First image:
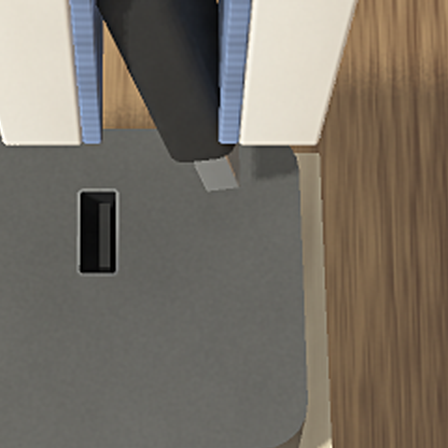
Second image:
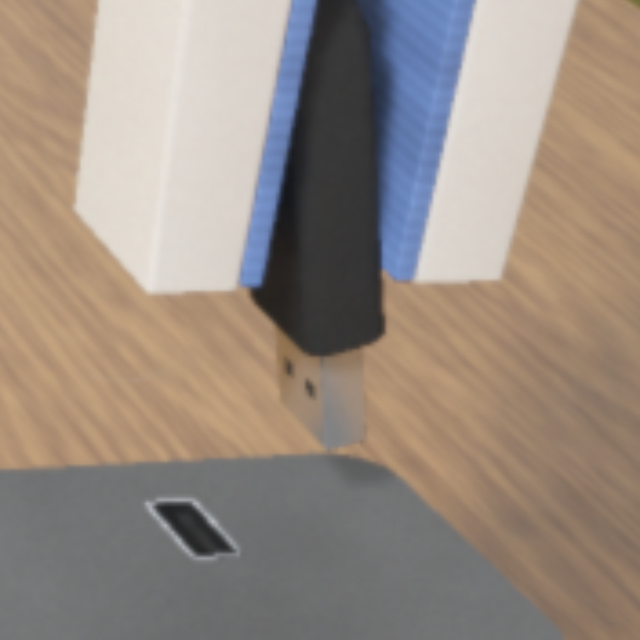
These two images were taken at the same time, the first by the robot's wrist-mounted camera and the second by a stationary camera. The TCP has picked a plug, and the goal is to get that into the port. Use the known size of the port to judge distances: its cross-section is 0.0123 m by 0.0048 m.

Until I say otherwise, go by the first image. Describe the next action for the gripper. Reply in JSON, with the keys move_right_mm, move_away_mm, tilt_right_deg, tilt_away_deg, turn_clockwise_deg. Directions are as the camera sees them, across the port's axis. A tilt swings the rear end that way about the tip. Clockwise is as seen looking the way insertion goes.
{"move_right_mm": -16.6, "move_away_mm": -8.2, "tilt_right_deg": 14, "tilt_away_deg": 1, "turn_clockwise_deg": 0}

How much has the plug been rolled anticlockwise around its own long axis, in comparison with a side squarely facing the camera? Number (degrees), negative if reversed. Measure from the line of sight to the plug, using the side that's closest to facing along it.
-20
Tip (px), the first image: [222, 149]
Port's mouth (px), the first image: [98, 232]
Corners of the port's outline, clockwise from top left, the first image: [80, 191], [116, 191], [116, 273], [79, 273]
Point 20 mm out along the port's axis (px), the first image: [92, 154]
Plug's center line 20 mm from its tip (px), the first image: [188, 68]
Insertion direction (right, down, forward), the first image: [0.00, 0.31, 0.95]
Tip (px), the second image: [323, 421]
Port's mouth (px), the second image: [193, 528]
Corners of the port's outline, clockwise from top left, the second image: [147, 503], [191, 501], [239, 554], [194, 557]
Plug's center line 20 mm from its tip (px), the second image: [312, 247]
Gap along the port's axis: 7.4 mm
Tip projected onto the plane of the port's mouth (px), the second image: [311, 486]
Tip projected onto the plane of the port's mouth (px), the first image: [220, 177]
